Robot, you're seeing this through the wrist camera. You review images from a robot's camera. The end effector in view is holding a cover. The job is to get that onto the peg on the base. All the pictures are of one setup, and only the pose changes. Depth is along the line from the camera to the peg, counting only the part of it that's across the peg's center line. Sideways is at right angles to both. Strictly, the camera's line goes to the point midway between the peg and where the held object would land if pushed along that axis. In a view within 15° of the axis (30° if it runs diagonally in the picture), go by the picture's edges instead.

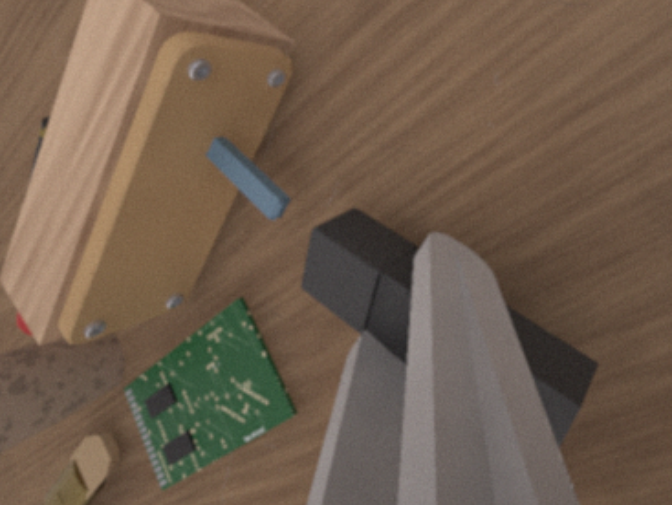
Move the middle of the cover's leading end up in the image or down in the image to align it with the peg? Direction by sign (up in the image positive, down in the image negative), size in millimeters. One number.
-1.3

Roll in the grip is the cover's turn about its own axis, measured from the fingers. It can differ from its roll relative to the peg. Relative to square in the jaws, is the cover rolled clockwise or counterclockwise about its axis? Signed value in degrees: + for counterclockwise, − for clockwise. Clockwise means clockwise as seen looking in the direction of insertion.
20

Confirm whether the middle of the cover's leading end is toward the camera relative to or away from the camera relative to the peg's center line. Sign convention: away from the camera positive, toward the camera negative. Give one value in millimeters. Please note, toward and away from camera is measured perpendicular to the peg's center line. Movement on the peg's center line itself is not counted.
2.1

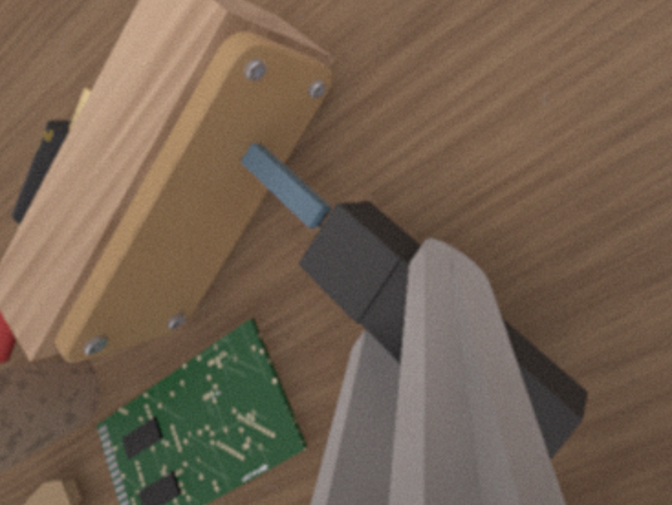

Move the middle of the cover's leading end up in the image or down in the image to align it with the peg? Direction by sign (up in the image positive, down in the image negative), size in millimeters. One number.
0.0

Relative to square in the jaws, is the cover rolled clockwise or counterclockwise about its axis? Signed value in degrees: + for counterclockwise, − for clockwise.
0

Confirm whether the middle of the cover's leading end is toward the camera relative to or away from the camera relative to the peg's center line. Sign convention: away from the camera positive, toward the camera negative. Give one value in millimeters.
0.0

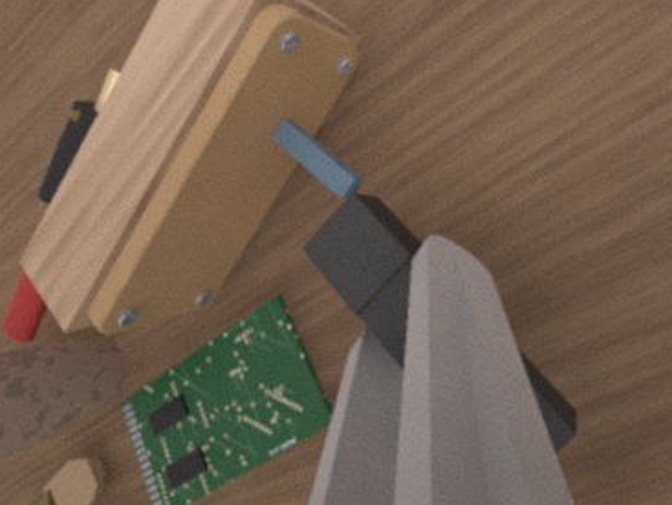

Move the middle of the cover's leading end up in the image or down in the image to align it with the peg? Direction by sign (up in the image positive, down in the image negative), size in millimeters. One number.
6.1

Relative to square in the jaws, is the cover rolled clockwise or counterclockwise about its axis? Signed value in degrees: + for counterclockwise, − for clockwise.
-8

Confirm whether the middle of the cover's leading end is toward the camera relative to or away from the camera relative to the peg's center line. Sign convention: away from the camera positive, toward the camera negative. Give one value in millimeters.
-0.6

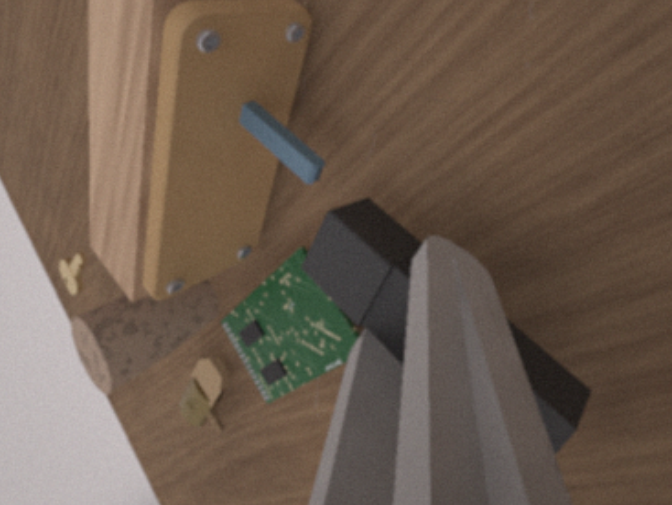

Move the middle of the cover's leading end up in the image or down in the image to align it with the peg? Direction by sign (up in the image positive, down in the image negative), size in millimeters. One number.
6.0

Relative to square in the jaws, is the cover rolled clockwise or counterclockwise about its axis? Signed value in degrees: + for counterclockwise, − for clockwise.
13

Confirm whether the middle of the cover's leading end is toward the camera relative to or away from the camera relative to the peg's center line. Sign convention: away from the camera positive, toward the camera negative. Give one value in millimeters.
4.3

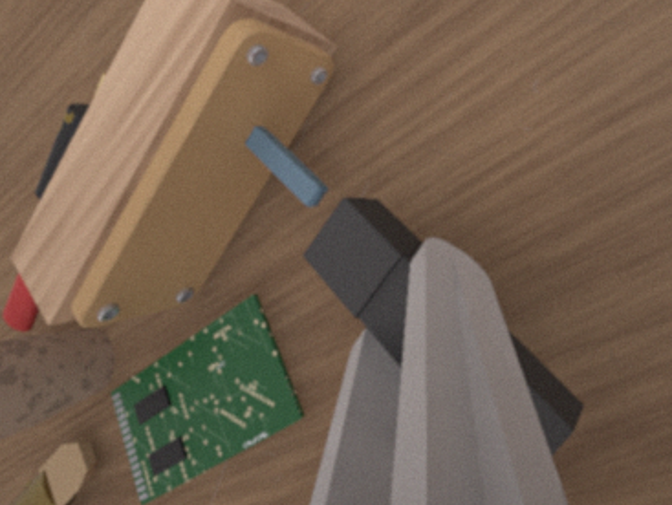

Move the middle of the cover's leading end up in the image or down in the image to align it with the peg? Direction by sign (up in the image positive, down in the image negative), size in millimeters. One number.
0.8

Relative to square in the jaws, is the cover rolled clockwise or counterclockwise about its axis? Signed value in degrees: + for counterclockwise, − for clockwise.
0

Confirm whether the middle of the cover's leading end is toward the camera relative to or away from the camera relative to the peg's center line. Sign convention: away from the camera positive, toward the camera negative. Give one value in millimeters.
-1.6

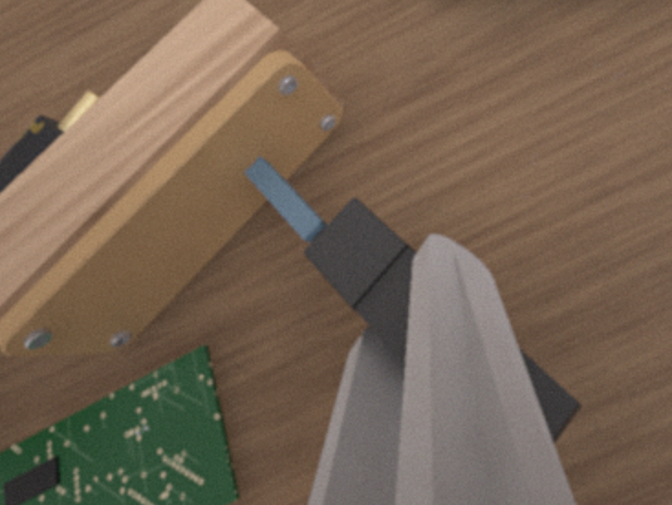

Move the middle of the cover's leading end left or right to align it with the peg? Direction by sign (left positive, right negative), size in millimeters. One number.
3.7

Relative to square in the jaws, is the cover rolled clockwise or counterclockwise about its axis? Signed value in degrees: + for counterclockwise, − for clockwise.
-21

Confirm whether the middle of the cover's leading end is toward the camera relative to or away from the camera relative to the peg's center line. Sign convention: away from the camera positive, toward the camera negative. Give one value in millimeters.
0.0

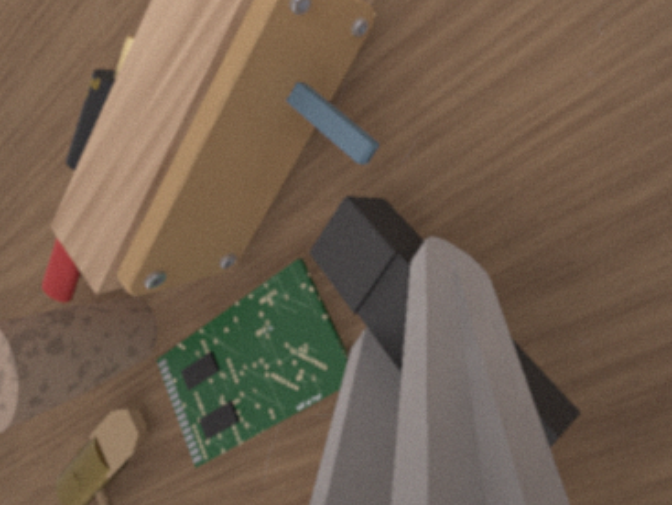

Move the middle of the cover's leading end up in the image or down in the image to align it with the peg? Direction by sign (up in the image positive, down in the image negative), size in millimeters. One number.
13.5

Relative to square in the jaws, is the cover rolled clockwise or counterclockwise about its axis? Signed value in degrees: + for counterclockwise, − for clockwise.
4

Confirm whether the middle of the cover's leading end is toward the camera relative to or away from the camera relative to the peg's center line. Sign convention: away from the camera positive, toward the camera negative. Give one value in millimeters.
6.9
